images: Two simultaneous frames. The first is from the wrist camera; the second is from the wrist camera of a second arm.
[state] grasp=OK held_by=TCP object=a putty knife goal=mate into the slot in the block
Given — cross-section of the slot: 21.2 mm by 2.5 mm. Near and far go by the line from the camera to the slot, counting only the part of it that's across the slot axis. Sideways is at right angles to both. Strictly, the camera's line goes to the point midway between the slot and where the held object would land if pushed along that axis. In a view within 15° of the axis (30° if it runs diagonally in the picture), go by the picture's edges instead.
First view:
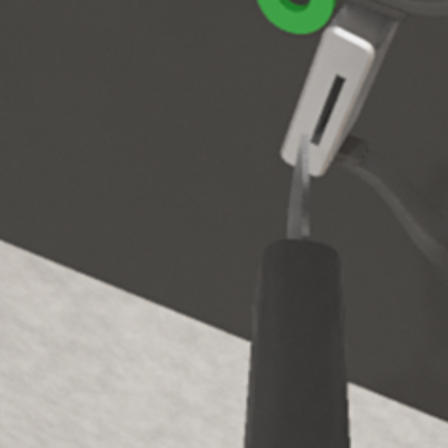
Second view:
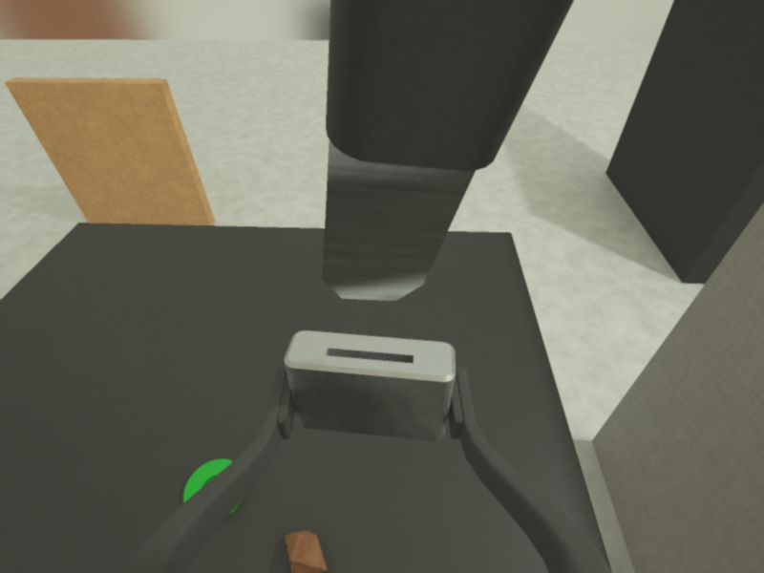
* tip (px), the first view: [298, 155]
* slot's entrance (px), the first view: [326, 111]
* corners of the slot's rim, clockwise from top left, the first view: [336, 73], [346, 78], [318, 146], [309, 142]
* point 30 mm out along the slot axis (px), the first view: [279, 186]
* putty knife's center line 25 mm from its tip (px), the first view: [297, 222]
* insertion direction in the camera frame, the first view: [0.35, -0.69, 0.64]
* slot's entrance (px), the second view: [369, 355]
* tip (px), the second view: [368, 298]
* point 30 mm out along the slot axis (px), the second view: [367, 253]
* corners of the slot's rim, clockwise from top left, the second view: [327, 347], [413, 355], [413, 363], [325, 355]
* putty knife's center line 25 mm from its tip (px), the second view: [387, 224]
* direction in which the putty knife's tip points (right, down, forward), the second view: [-0.15, 0.50, 0.85]
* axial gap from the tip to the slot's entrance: 18.3 mm
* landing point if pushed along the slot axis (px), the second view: [369, 355]
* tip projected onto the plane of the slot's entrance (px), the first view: [326, 111]
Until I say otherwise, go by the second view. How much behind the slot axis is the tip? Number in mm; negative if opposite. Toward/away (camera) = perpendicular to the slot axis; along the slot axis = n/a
0.1
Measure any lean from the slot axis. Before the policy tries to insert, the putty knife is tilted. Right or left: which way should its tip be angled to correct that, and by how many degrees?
Right, 8 degrees
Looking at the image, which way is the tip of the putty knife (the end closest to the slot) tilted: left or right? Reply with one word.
left
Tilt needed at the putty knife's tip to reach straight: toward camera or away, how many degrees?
Toward, 20°
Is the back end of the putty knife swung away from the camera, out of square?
No
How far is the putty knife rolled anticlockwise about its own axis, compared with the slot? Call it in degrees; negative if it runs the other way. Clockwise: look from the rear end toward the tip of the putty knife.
9
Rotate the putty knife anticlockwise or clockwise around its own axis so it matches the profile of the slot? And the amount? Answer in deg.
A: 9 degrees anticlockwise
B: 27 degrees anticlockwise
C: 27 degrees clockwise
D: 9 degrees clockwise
D
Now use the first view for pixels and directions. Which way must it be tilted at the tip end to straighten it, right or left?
right
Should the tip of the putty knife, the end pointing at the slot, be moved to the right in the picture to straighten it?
Yes
